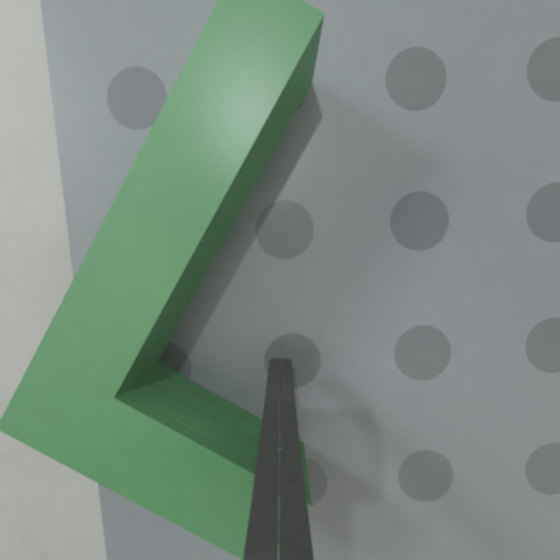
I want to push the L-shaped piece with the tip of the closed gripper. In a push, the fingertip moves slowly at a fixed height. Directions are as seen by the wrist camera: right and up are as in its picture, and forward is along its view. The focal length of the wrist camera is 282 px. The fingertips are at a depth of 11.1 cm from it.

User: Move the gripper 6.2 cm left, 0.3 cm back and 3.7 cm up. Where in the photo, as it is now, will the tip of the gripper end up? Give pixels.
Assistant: (118, 267)

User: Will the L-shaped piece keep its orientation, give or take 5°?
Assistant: Yes
